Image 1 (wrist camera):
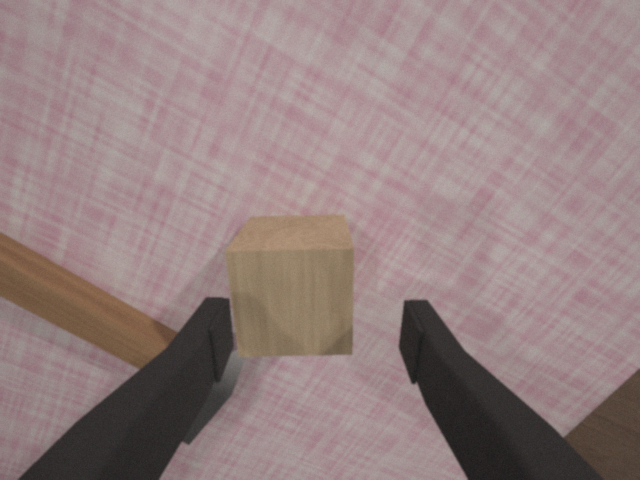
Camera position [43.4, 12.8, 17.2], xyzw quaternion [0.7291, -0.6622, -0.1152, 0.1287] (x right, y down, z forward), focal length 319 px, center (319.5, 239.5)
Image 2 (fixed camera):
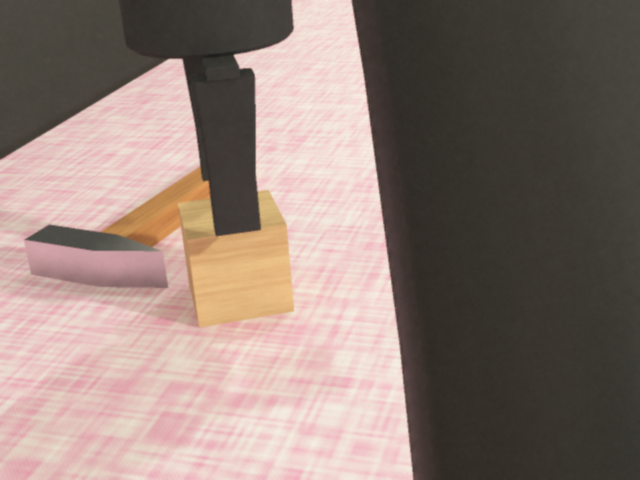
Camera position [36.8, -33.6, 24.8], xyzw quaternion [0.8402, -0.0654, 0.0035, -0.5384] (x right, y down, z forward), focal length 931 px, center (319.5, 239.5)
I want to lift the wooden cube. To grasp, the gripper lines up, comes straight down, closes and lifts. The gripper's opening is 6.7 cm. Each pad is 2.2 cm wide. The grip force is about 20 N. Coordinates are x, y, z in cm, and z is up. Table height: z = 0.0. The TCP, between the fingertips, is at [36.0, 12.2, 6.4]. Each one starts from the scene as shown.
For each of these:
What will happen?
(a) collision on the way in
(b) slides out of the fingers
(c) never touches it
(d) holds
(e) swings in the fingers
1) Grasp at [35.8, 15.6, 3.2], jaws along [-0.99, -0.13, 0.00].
d
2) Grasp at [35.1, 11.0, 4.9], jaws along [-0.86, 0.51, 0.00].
b
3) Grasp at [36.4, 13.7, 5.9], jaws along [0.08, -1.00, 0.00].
c
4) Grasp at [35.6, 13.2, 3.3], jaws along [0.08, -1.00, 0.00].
d
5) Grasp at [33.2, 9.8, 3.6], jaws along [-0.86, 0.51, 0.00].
b
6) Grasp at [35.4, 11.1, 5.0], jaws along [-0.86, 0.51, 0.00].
b
